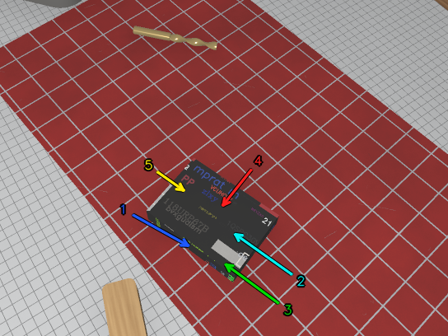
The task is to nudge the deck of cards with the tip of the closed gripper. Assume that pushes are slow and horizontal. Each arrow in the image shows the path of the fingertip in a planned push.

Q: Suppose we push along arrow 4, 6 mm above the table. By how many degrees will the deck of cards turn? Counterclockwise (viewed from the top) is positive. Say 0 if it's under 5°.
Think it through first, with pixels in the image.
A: The push goes from (251, 169) to (223, 205).
In the image, it goes mostly down.
The center of mass is at (212, 217).
The push's line passes through the center of mass.
Pushing down, through the center of mass, slides it with almost no turn.
Answer: 0
